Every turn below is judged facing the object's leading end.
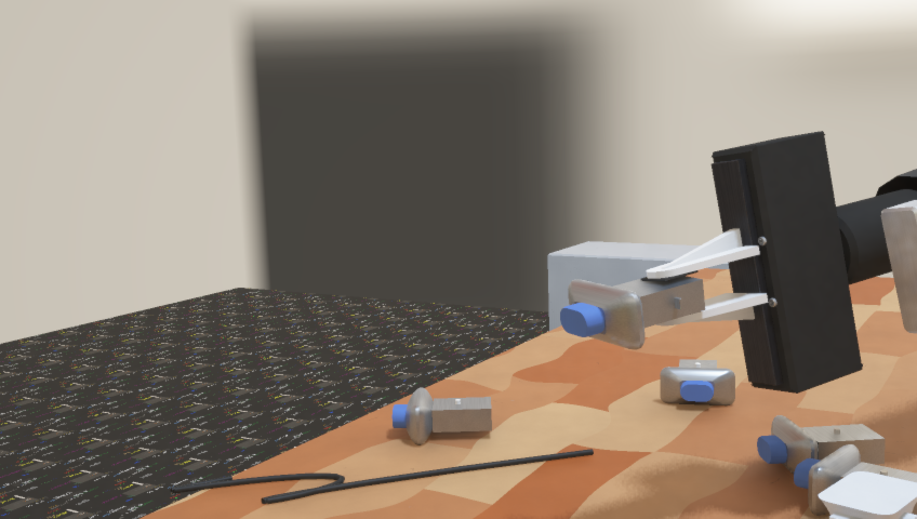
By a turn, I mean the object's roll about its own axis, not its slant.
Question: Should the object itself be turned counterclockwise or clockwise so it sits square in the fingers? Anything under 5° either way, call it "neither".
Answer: Counterclockwise
